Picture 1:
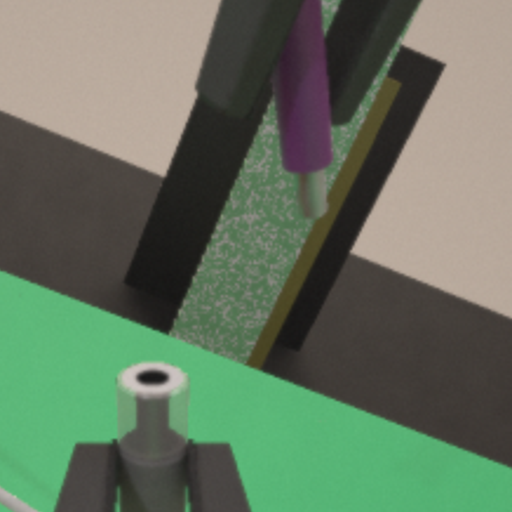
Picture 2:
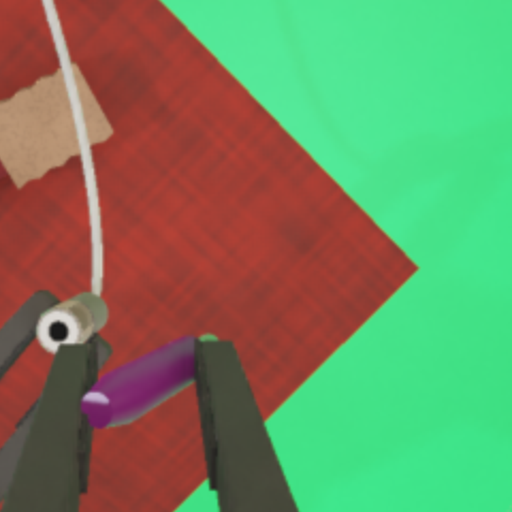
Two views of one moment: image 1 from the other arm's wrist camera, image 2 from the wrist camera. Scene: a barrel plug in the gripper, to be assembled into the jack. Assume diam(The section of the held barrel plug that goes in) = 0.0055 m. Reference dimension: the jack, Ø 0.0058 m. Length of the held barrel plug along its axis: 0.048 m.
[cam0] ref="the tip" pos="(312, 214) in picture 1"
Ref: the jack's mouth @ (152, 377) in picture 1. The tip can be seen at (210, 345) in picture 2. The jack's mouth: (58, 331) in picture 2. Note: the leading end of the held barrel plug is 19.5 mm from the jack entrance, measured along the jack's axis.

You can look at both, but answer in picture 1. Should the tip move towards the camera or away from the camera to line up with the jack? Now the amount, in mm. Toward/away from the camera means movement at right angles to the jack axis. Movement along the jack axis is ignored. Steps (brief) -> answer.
Picture 1: tip at (312, 214), jack at (152, 377)
Picture 2: tip at (210, 345), jack at (58, 331)
Let g be the gap along the axis, d the offset away from picture 1's camera, and s the offset to the right in picture 1
s ≈ 26.6 mm
In picture 1 it looks 30.4 mm out along the axis: 0.87 g + 0.49 d - 0.06 s = 30.4
In picture 2 it looks -26.1 mm out along the axis: 0.35 g - 0.92 d - 0.17 s = -26.1
Solving: g = 19.4 mm, d = 30.8 mm
Answer: 30.8 mm towards
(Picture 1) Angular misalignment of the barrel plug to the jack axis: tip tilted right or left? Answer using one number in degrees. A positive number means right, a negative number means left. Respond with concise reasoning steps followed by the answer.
Tip at (312, 214)
30 mm back along its center line: (296, 56)
If it were straight, that would be at (328, 43)
The difference has a component of 33.8 px left
At about 6.07 px/mm, that's 33.8 / 6.07 = 5.6 mm
Its tail end leans asin(5.6 / 30) = 11° that way, so its tip points right
Answer: 11
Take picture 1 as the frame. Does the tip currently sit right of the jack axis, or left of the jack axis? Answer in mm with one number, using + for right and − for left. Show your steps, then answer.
Tip at (312, 214), jack at (152, 377)
Gap along the axis ≈ 19.5 mm
Pushed straight in, it lands at (304, 309)
Its miss has a component of 146.6 px right
Scale that way ≈ 5.51 px/mm
Offset = 146.6 / 5.51 = 26.6 mm
Answer: 26.6
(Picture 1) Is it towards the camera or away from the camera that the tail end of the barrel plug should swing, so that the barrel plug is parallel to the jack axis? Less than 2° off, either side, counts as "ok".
Away
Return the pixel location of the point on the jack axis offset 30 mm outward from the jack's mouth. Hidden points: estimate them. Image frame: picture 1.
(152, 202)
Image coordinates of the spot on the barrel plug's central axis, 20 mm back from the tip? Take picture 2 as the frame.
(171, 368)
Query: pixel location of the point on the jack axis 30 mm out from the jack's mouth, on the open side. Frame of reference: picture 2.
(16, 358)
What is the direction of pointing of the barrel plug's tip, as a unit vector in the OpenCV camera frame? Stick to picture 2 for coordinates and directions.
[0.46, -0.08, 0.89]
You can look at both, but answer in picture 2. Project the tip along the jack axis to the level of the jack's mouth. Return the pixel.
(217, 329)
